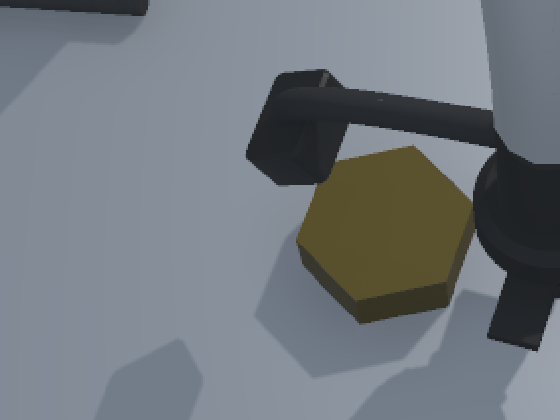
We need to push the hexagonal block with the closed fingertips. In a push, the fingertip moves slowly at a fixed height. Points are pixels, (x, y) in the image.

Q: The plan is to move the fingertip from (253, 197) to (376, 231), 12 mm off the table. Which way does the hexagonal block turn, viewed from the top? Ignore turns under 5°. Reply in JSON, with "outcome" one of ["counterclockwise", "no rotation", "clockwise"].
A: {"outcome": "no rotation"}
